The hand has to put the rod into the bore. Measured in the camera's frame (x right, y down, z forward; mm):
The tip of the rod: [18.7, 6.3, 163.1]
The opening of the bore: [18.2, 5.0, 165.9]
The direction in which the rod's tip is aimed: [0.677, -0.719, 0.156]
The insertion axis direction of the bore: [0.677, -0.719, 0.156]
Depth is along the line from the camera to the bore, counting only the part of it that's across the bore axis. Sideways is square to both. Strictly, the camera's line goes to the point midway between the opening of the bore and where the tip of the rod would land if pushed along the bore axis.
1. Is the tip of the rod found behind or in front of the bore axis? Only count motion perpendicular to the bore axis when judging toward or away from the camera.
In front

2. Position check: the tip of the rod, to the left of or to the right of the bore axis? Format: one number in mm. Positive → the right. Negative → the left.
1.6

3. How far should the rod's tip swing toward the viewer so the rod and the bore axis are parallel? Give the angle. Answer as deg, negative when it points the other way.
0.0

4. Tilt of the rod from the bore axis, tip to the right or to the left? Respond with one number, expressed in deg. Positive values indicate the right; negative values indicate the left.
0.0
